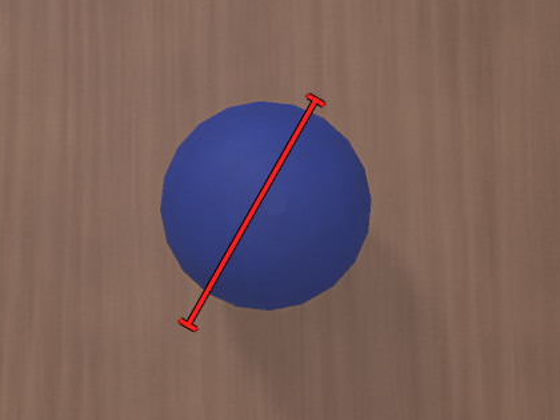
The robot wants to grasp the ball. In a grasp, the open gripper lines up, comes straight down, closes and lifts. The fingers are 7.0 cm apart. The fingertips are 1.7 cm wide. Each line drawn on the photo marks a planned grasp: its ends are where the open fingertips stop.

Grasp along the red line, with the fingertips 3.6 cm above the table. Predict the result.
It's held firmly, and lifts cleanly.
